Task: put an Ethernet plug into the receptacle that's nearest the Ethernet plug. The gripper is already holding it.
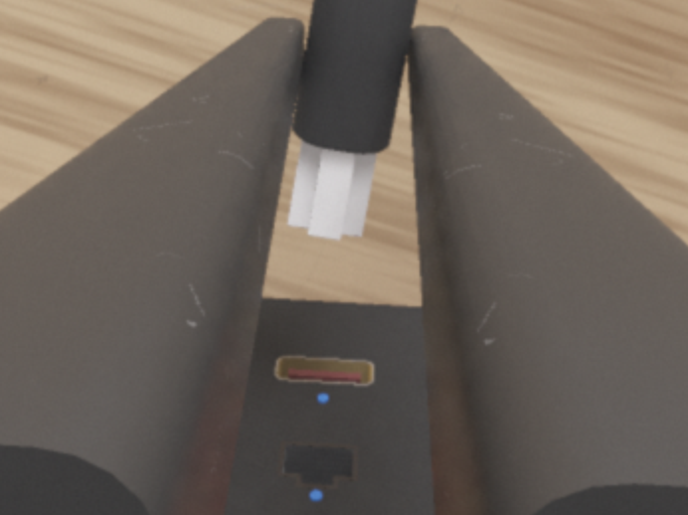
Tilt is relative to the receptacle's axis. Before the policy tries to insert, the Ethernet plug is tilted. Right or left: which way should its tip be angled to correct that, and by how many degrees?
Right, 7 degrees
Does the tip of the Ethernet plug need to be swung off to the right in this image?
Yes.
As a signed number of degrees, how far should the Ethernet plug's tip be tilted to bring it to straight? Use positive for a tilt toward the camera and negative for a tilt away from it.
-5°
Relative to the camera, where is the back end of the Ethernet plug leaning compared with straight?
Away from the camera
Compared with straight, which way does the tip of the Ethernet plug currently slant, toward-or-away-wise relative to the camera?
Toward the camera
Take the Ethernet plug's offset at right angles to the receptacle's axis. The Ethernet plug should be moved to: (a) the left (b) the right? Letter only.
b
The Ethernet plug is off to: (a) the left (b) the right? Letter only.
a
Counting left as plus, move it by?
-1 mm
